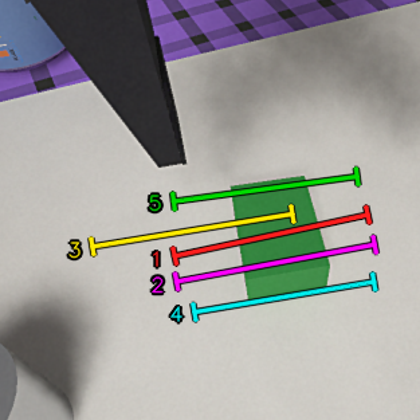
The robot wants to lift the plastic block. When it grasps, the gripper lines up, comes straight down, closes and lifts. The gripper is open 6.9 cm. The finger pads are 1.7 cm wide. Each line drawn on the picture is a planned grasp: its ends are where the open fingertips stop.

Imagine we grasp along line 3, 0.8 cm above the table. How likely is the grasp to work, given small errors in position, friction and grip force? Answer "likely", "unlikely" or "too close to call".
unlikely
